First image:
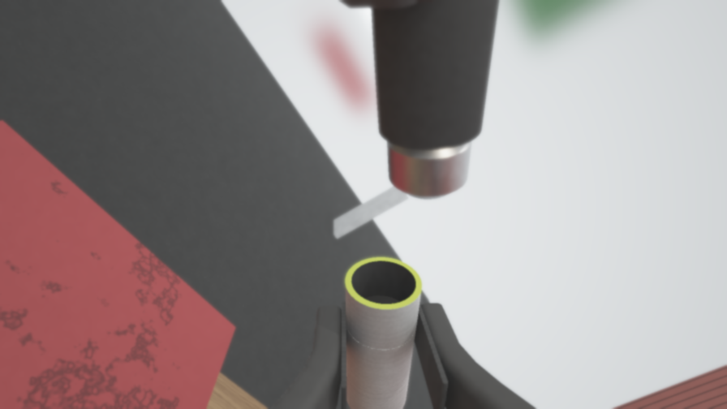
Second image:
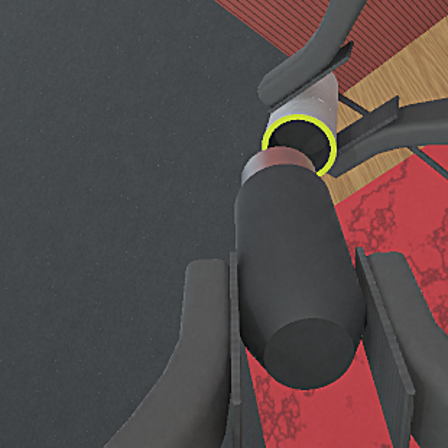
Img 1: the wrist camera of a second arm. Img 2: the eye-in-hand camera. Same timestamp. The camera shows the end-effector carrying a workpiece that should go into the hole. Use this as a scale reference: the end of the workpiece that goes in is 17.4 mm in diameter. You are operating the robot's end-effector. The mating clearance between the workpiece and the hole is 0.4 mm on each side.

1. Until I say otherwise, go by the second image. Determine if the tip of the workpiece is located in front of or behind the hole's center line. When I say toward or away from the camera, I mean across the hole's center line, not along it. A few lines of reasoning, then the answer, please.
The second image: tip at (277, 175), hole at (299, 148)
The first image: tip at (426, 183), hole at (383, 280)
Let g be the gap along the axis, d the offset away from the second image's camera, and s the offset to the right in the second image
s ≈ -4.0 mm
In the second image it looks 7.0 mm out along the axis: 0.45 g + 0.9 d + 0.02 s = 7.0
In the first image it looks 22.3 mm out along the axis: 0.76 g + 0.43 d - 0.49 s = 22.3
Solving: g = 31.1 mm, d = -7.7 mm
Answer: In front

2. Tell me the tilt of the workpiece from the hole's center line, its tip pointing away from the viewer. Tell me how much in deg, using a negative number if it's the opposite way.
+2

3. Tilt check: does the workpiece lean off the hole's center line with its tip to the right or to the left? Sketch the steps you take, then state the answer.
Tip at (277, 175)
50 mm back along its center line: (305, 331)
If it were straight, that would be at (242, 331)
The difference has a component of 61.2 px to the right
At about 6.49 px/mm, that's 61.2 / 6.49 = 9.4 mm
Its rear end leans asin(9.4 / 50) = 11° that way, so its tip points to the left
Answer: Left
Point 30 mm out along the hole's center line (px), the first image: (390, 182)
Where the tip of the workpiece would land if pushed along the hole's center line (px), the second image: (289, 122)
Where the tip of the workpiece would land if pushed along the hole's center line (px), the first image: (413, 288)
